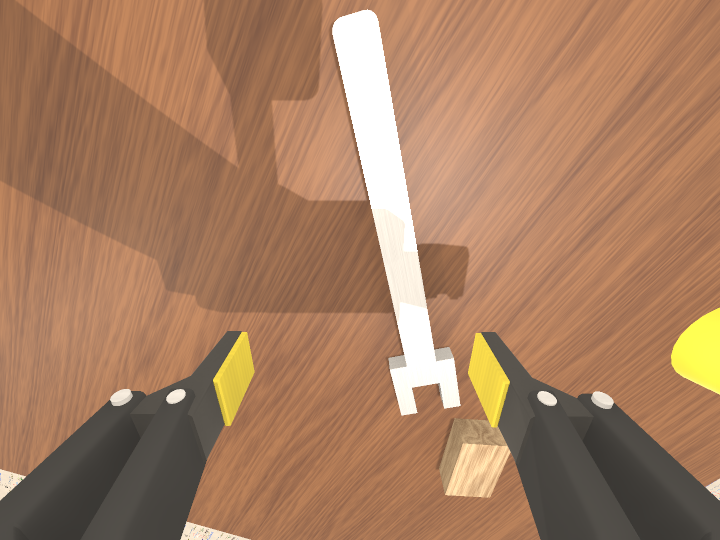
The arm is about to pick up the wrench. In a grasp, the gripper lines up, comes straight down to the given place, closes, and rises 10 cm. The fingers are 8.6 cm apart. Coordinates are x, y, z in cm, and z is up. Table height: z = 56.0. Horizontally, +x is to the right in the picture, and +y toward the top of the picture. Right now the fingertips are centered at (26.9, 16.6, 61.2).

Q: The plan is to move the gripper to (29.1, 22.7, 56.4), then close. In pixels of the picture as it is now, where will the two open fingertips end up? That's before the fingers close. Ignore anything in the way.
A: (314, 172) and (505, 172)

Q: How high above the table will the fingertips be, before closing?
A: 0.4 cm

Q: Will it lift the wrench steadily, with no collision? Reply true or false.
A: true

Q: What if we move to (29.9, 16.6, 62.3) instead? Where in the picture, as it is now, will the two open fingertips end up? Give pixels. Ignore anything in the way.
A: (325, 370) and (564, 372)

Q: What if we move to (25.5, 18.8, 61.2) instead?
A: (201, 302) and (440, 303)
